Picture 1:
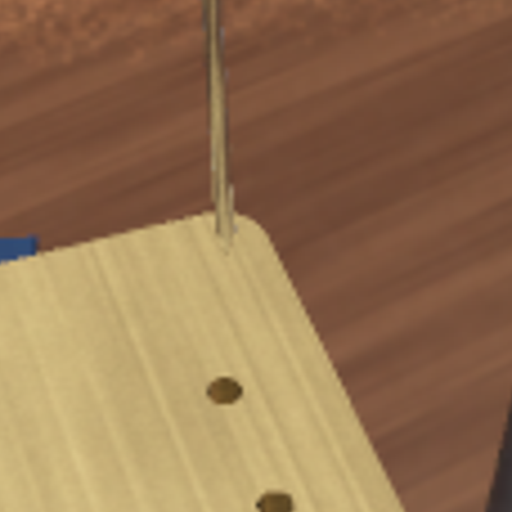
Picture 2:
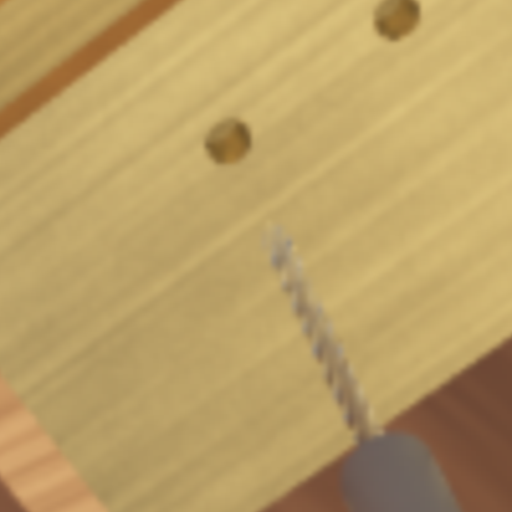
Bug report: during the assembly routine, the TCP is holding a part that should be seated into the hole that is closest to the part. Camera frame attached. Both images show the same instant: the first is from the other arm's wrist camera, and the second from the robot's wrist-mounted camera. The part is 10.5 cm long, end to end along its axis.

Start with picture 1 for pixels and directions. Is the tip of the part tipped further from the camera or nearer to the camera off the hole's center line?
Nearer
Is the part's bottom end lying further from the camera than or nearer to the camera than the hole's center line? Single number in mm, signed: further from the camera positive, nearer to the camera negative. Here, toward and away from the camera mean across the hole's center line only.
1.0
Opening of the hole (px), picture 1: [224, 391]
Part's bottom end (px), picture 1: [226, 252]
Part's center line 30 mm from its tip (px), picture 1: [211, 6]
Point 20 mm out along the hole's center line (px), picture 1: [223, 256]
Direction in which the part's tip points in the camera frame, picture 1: [0.04, 0.75, 0.66]
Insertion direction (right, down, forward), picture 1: [0.00, 0.72, 0.69]
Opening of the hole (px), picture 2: [228, 141]
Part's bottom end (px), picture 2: [268, 224]
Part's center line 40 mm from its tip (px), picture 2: [382, 466]
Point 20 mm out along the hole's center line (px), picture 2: [283, 226]
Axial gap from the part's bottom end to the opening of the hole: 19.6 mm
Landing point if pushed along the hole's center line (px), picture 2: [215, 142]
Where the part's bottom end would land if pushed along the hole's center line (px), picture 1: [228, 383]
